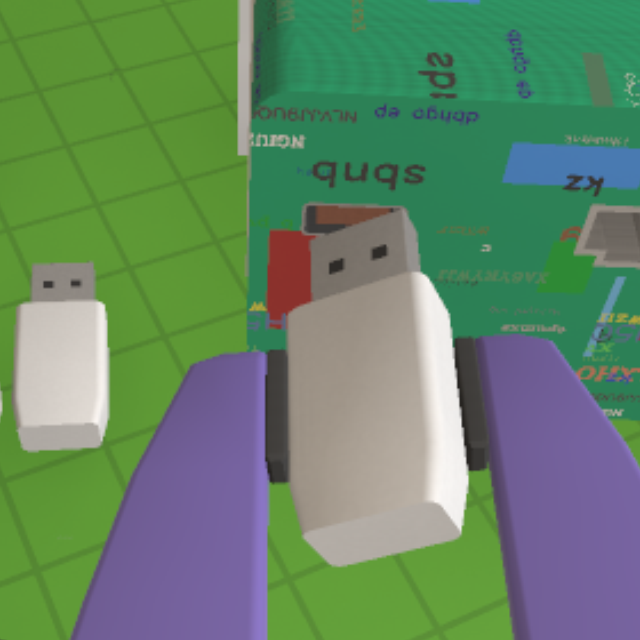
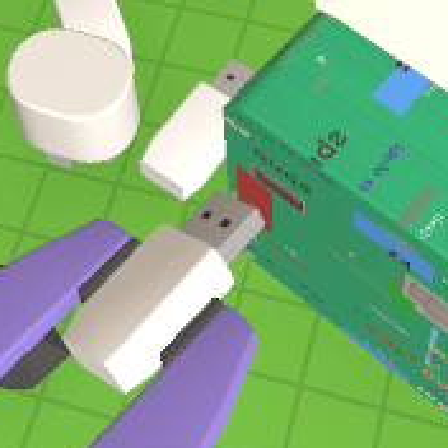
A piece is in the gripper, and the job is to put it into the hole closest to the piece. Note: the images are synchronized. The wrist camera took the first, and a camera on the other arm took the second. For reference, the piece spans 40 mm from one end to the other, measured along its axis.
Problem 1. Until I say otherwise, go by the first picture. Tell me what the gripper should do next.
Roll the piece 28° clockwise, as seen from its rear end. Shift the piece 1.1 mm left and 9.1 mm farther from the camera. Then push it straight in.
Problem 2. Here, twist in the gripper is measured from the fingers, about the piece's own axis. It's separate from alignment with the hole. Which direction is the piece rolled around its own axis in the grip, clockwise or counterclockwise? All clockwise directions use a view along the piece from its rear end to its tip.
counterclockwise
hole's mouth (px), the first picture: [353, 220]
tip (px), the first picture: [363, 235]
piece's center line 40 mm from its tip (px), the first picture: [382, 532]
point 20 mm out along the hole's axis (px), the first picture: [359, 343]
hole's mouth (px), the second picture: [277, 188]
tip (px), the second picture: [240, 206]
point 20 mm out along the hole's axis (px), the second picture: [211, 260]
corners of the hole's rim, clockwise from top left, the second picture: [252, 164], [303, 201], [303, 213], [253, 176]
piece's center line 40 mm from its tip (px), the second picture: [94, 364]
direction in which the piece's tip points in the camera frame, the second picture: [0.67, -0.62, 0.41]
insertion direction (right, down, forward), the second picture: [0.68, -0.62, 0.39]
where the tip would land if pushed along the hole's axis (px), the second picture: [277, 166]
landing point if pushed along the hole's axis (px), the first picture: [360, 169]
